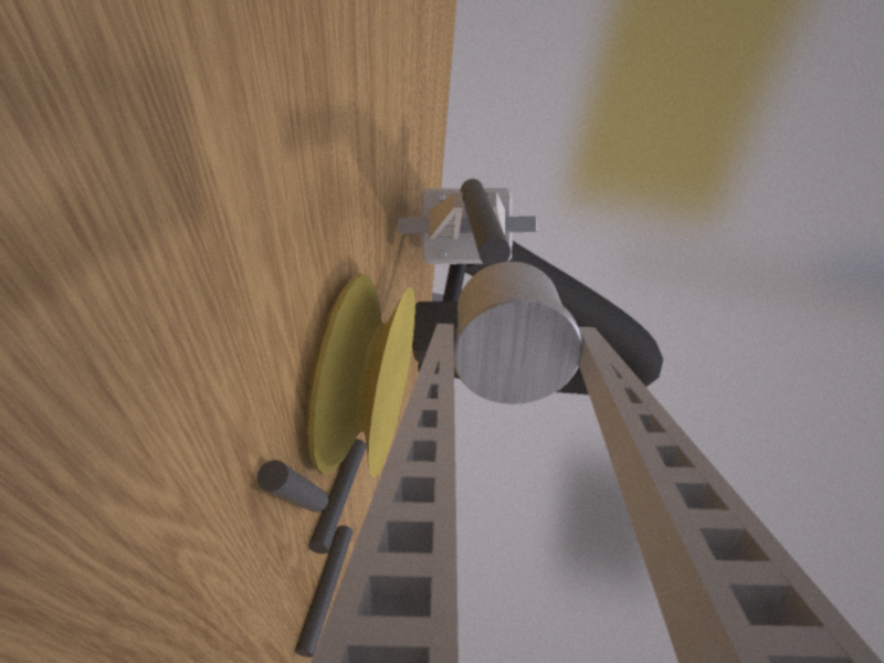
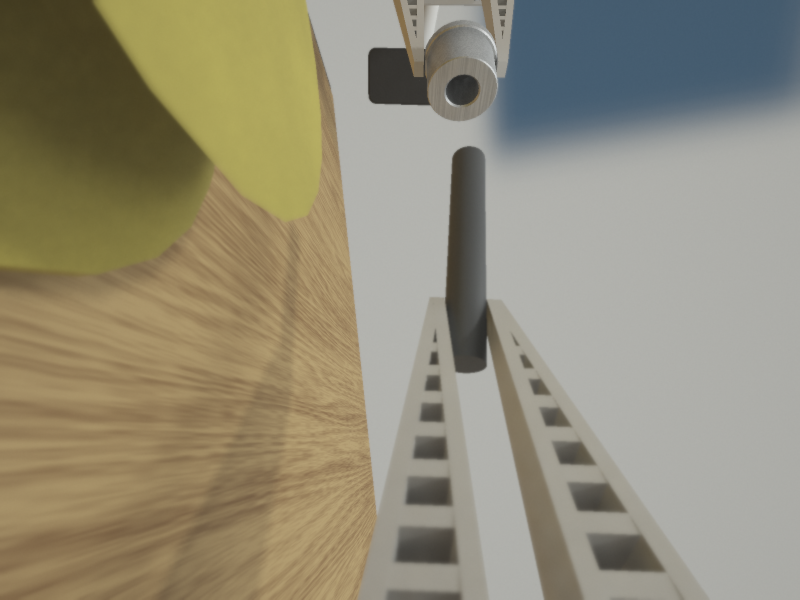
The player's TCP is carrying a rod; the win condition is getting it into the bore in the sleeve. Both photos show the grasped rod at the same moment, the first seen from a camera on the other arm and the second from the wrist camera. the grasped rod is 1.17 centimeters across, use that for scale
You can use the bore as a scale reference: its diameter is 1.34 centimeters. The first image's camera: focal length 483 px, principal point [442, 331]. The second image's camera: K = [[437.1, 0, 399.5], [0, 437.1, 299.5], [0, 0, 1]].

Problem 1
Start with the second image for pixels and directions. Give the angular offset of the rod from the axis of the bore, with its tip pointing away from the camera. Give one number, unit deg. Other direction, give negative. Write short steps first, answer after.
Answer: If it were straight, the rod would be seen about 41° from end-on
It's seen about 41° from end-on
Its back end leans 41 - 41 = 0°
Answer: 0
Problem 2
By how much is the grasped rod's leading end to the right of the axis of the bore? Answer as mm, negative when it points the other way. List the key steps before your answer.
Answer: Tip at [468, 159], bore at [462, 91]
Gap along the axis ≈ 42.9 mm
Pushed straight in, it lands at [462, 87]
Its miss has a component of 0.6 px to the right
Scale that way ≈ 2.5 px/mm
Offset = 0.6 / 2.5 = 0.2 mm
Answer: 0.2
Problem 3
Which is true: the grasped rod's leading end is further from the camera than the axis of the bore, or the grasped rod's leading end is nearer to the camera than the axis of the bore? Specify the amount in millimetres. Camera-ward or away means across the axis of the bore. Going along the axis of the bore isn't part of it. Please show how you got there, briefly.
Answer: Tip at [468, 159], bore at [462, 91]
Gap along the axis ≈ 42.9 mm
Pushed straight in, it lands at [462, 87]
Its miss has a component of 4.2 px nearer to the camera
Scale that way ≈ 2.26 px/mm
Offset = 4.2 / 2.26 = 1.9 mm
Answer: 1.9 mm nearer
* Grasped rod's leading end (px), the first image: [495, 253]
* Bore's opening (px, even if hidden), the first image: [507, 307]
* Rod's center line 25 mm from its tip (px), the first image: [486, 228]
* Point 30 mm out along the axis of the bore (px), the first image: [498, 263]
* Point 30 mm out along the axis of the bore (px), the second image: [466, 139]
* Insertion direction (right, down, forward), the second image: [0.03, -0.85, 0.52]
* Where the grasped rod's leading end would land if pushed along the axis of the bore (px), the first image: [506, 312]
